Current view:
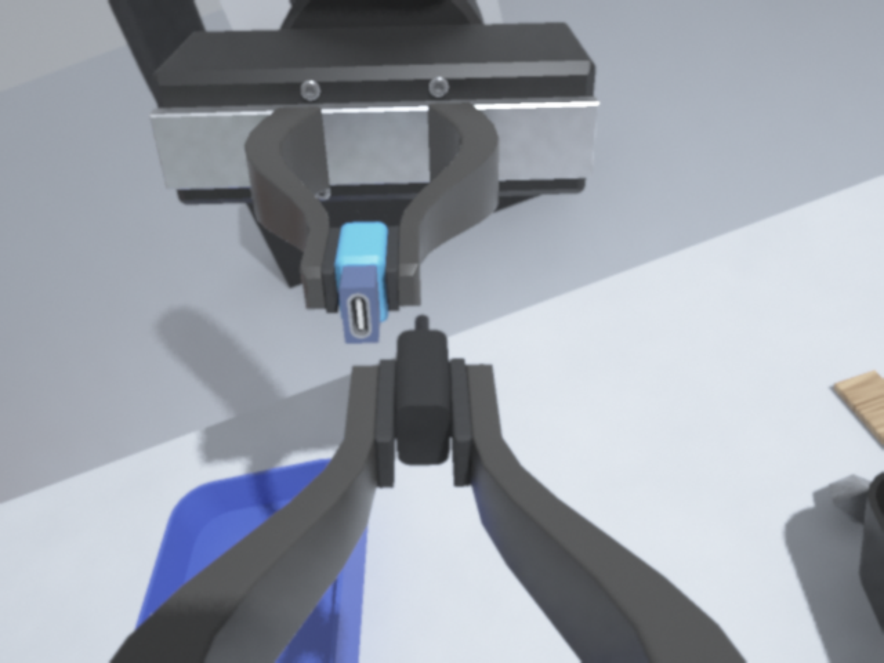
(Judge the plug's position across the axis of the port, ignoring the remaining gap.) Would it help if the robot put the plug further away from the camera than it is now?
Yes
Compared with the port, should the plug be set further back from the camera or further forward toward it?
Further back
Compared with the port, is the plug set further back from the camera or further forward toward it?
Further forward
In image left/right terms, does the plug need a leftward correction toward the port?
Yes
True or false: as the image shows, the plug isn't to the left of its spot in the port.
True
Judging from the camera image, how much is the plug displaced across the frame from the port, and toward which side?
11.2 mm toward the right
